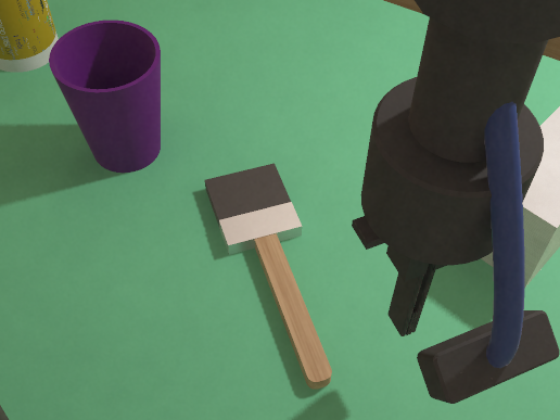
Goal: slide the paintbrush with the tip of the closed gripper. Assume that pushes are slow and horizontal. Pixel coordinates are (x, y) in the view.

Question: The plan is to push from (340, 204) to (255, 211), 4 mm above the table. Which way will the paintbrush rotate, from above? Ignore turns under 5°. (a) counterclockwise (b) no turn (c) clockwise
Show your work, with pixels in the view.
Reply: In the view, it goes mostly left.
The center of mass is at (266, 242).
The push's line passes above the center of mass.
Pushing left, above the center of mass, turns it counterclockwise.
Answer: a
